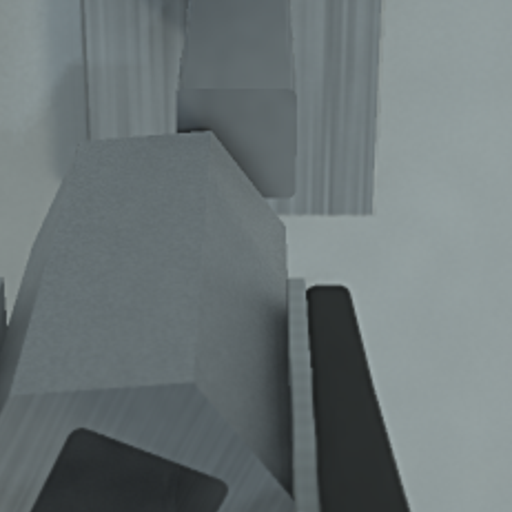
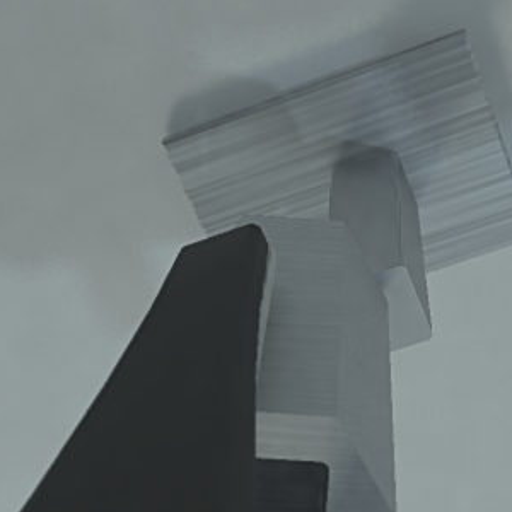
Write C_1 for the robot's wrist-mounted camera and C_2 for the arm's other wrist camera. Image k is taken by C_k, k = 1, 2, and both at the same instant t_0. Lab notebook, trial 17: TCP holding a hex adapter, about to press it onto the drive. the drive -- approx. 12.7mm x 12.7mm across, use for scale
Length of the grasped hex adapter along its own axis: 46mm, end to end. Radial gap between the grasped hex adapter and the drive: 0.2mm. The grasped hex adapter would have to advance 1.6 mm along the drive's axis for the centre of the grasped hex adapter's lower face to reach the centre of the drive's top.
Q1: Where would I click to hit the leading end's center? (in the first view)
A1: (158, 234)

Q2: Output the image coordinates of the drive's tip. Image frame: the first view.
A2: (236, 144)

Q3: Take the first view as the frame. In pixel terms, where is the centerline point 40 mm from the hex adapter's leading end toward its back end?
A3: (127, 469)

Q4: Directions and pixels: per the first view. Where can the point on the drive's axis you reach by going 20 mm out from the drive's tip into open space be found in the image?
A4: (234, 234)

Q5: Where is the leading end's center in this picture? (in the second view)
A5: (290, 293)

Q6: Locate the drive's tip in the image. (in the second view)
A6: (377, 315)

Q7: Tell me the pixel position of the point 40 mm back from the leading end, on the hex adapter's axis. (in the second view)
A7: (266, 474)

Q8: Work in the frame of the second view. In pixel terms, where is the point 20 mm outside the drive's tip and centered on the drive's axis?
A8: (379, 394)

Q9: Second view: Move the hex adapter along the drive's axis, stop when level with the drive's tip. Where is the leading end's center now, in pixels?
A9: (290, 288)

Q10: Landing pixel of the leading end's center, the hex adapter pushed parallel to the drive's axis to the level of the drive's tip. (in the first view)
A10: (159, 228)

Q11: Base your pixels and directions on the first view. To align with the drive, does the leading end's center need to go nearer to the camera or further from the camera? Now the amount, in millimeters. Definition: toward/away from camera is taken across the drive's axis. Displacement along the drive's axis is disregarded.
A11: nearer, 10.7 mm

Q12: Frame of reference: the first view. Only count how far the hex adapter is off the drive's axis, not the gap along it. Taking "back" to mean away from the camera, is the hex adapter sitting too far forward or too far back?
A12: too far back

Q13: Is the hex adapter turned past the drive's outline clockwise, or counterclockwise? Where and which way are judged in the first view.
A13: clockwise

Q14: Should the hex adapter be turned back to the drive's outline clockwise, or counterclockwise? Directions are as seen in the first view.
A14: counterclockwise
